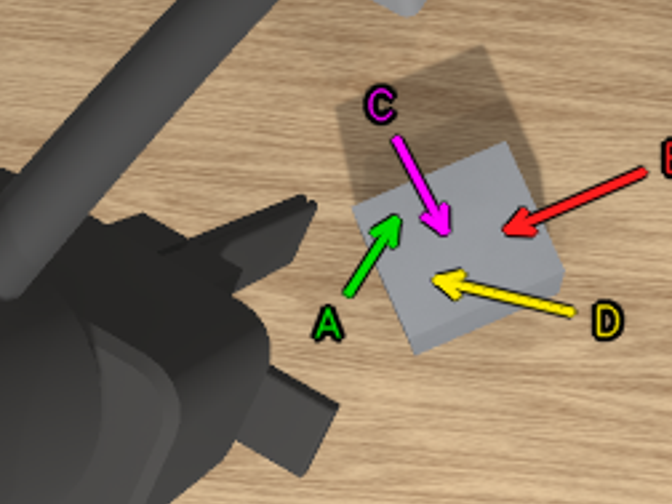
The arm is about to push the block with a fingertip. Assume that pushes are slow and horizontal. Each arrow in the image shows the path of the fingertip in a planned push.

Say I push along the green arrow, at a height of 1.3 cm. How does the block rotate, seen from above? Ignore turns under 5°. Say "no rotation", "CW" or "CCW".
CW
